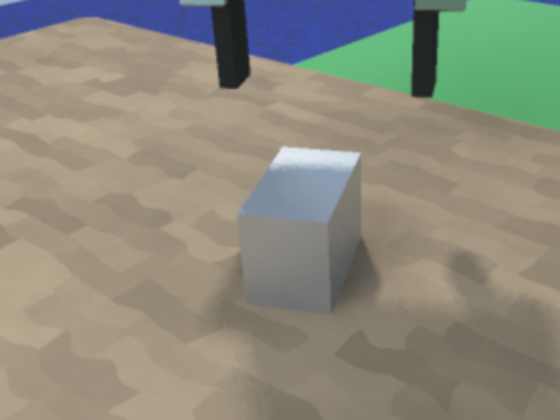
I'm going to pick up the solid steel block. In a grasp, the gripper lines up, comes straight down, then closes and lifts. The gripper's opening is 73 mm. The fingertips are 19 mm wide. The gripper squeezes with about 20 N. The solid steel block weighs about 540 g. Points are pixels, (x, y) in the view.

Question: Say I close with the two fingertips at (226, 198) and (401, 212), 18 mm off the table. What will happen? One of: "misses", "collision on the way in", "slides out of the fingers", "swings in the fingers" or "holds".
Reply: holds
